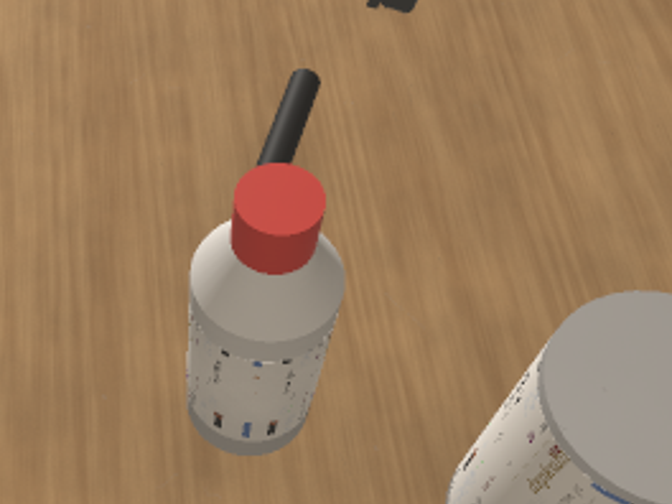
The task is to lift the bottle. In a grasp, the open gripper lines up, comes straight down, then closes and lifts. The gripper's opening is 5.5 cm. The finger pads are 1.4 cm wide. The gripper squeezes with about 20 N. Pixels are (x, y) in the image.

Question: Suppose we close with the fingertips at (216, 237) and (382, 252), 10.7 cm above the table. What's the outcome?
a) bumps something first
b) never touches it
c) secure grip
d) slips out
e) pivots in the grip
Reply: c
